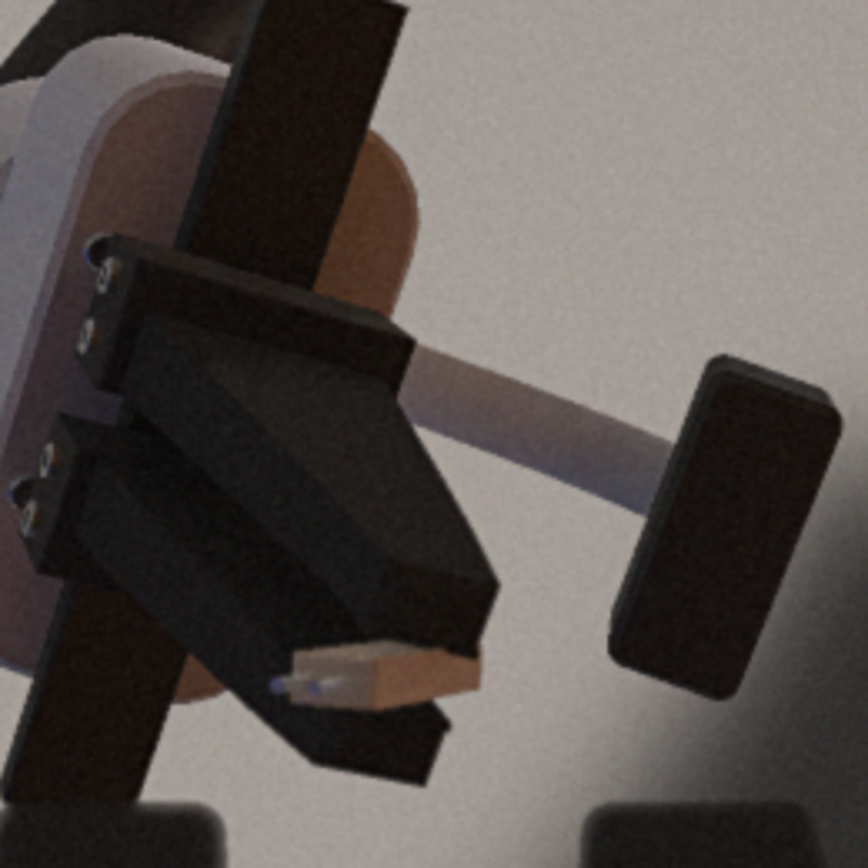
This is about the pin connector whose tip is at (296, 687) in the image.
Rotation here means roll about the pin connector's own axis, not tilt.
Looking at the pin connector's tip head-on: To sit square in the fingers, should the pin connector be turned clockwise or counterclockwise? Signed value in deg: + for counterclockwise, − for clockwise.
-20.8
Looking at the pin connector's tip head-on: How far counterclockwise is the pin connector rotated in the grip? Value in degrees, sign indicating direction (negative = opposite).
20.8
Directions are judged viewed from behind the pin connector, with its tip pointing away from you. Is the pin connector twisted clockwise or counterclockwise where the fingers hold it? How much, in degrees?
20.8° clockwise
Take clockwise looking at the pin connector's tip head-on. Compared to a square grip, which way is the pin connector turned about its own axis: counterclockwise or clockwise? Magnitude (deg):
20.8° counterclockwise
